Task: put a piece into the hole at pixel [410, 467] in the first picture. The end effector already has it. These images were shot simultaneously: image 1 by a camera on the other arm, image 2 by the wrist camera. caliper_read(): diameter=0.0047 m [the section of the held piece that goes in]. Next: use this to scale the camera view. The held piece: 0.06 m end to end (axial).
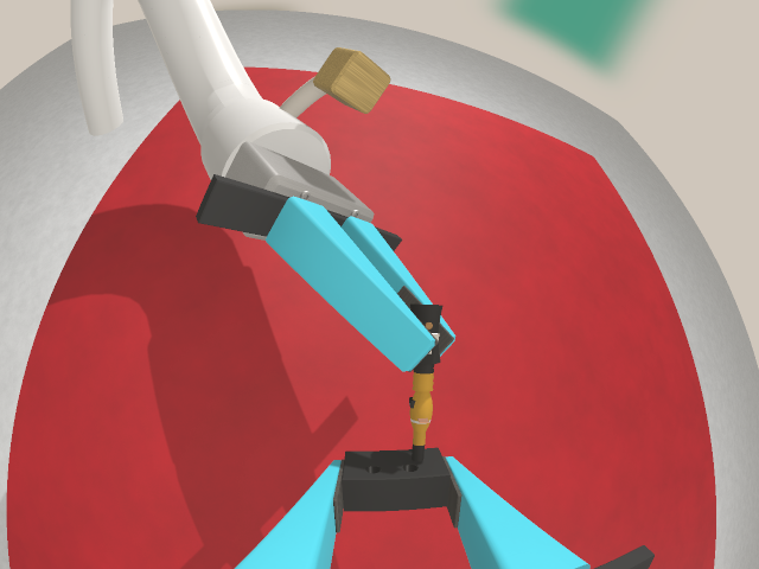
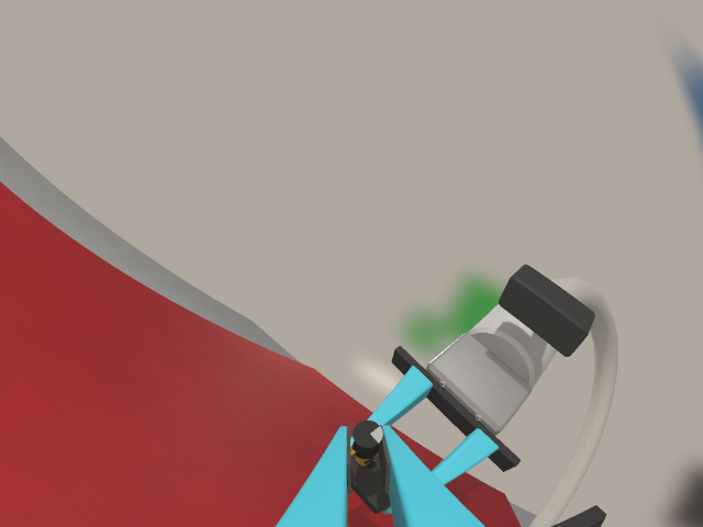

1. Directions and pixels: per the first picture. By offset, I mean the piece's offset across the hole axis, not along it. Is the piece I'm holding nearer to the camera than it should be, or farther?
It's farther than it should be.
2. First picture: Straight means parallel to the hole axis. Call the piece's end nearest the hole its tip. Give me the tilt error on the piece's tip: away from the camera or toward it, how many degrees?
Toward the camera, 4°
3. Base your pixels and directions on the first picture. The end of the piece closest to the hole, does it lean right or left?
It leans left.
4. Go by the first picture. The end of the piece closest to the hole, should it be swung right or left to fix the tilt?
It should be swung right.
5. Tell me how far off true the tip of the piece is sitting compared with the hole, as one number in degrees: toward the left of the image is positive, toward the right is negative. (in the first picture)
2°
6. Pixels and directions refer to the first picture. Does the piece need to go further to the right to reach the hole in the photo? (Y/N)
N
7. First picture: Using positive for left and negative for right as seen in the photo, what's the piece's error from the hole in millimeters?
-2.5 mm
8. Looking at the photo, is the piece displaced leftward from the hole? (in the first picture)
No
